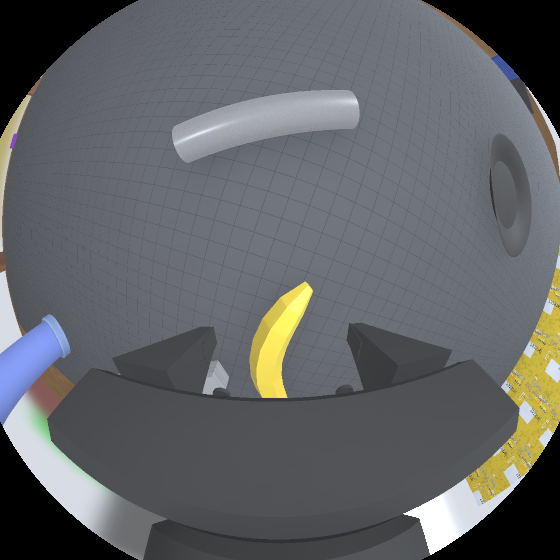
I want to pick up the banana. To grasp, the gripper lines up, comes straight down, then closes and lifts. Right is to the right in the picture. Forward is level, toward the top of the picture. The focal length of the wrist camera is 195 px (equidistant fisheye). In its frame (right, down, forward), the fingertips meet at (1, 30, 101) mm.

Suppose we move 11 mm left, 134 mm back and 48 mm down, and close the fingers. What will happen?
It slips out as the fingers close.

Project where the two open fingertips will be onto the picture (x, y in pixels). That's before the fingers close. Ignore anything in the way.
(238, 405) and (302, 405)

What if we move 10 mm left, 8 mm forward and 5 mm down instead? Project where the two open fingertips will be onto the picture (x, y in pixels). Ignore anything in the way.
(198, 317) and (329, 315)

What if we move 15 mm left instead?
(191, 333) and (321, 333)
